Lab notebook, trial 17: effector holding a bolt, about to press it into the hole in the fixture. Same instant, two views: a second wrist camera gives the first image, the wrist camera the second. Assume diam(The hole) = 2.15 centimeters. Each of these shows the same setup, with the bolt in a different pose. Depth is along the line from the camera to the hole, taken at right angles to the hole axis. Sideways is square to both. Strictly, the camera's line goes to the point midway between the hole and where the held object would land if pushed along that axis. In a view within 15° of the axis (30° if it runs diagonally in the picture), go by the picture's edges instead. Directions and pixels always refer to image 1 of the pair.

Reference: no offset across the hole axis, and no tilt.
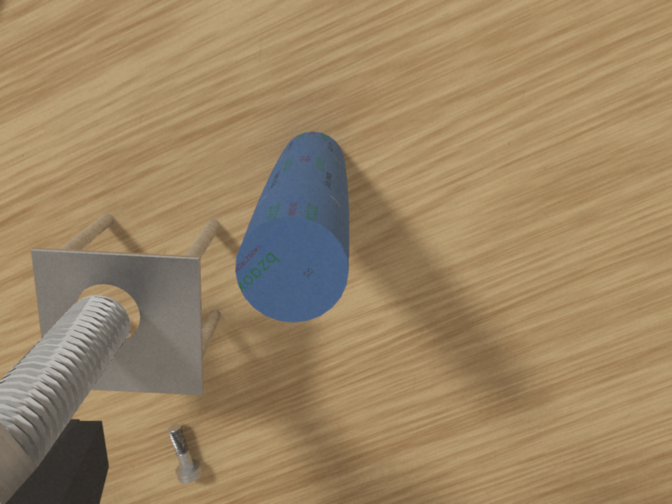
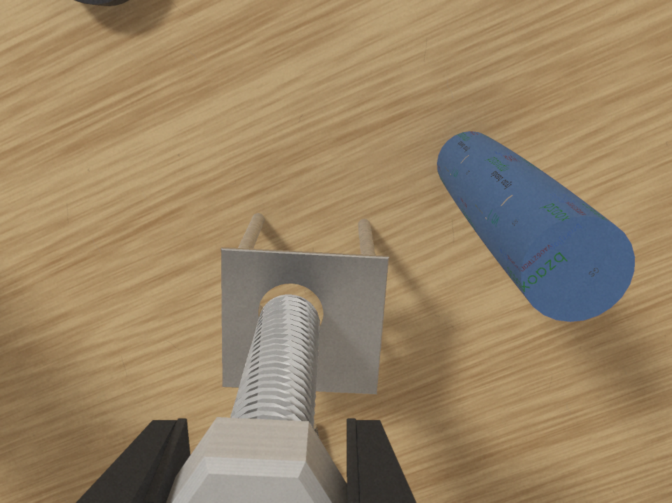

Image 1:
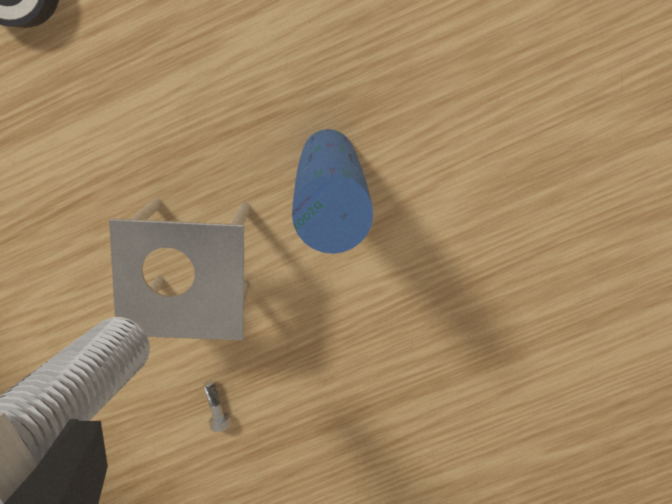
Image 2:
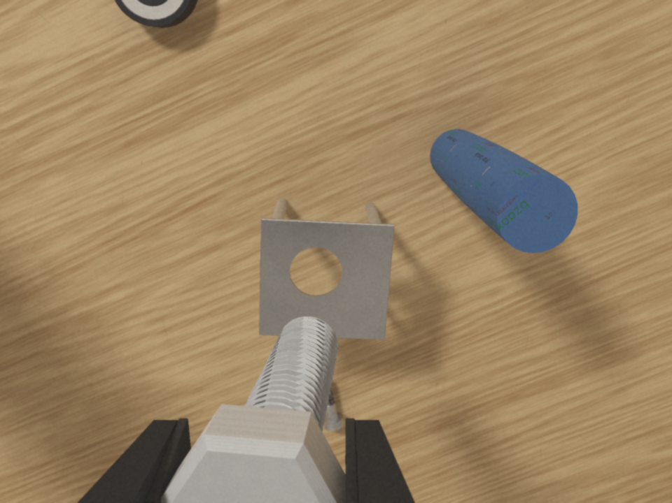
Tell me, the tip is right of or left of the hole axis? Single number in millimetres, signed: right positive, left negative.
-2
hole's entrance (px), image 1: [168, 272]

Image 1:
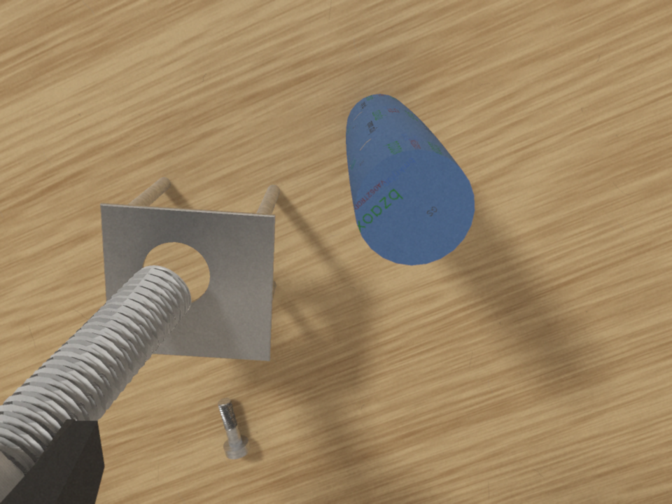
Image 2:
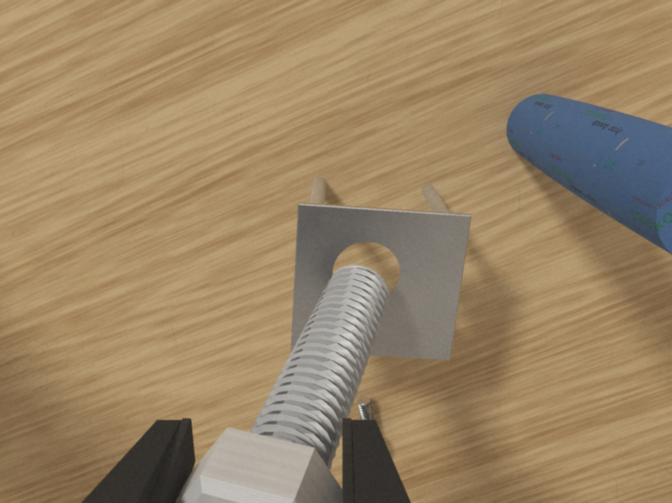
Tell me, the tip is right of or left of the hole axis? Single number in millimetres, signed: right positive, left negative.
-3
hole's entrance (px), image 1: [176, 274]

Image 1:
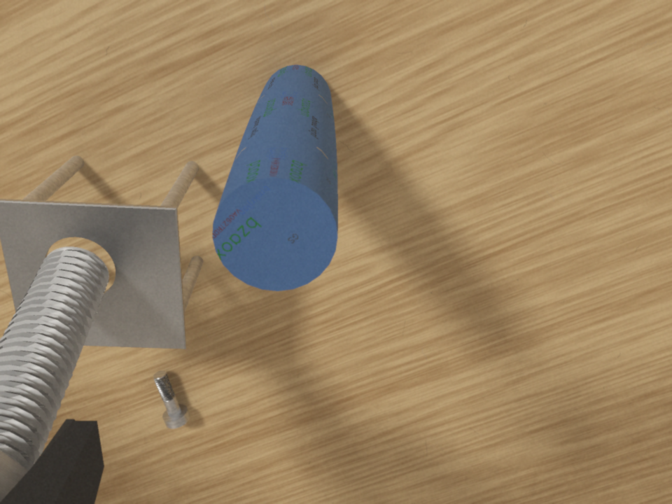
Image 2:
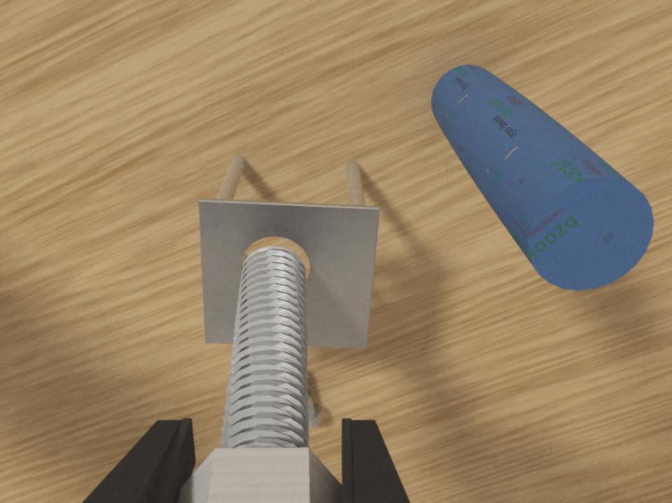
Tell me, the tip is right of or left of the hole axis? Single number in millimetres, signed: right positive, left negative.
0
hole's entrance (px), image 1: [80, 268]
